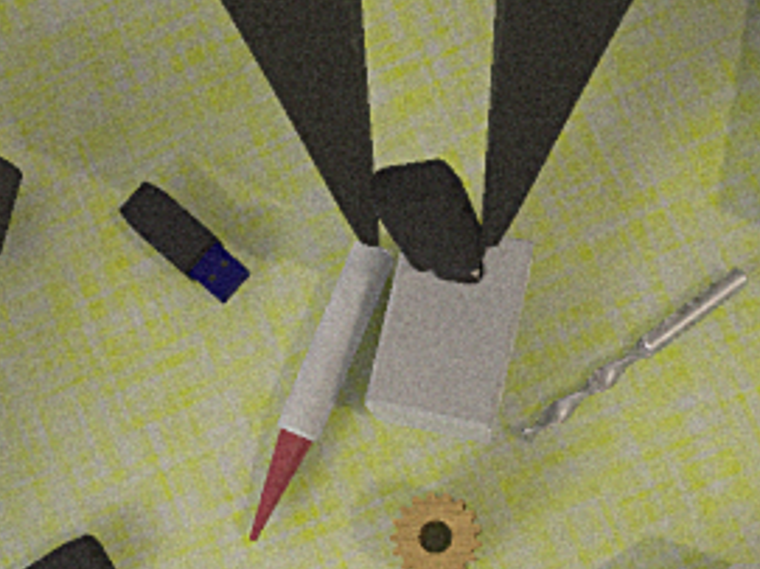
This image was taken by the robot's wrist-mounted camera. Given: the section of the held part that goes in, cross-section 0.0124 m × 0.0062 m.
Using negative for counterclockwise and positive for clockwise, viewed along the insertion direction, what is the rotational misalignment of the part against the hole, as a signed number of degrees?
-13°
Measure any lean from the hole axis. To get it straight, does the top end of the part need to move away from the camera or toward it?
Toward
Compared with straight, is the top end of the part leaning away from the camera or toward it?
Away
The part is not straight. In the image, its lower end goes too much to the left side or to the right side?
right
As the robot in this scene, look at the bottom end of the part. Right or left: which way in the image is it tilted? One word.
right
